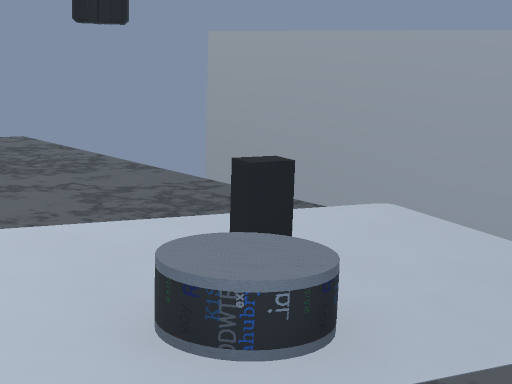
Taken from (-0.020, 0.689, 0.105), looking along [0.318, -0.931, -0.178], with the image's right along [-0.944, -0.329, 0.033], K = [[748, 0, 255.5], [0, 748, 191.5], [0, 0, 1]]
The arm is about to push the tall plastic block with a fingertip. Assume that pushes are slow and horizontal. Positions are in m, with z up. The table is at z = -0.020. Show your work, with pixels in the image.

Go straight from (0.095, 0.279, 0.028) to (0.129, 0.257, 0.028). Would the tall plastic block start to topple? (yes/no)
Center of mass: (261, 210)
Path: (297, 193) to (254, 182)
The push is 0.048 m up, and the edge of the base is 0.011 m past the center of mass.
Tipping takes table friction over about 0.2, and most tables have more.
Answer: yes
